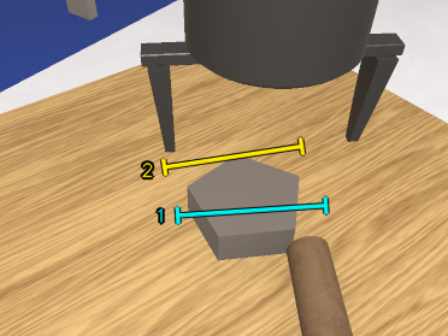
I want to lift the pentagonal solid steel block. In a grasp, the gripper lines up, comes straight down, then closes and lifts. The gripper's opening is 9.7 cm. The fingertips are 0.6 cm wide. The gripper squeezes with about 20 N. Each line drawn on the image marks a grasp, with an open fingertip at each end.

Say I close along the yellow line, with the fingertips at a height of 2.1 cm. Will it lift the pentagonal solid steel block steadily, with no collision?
No
